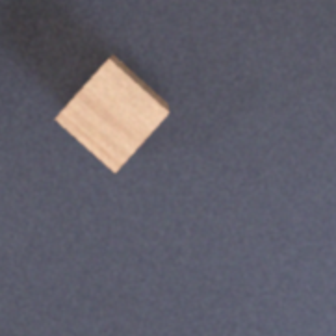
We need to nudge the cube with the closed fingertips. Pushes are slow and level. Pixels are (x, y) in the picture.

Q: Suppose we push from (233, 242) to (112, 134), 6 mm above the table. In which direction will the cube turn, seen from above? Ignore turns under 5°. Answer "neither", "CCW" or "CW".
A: CW
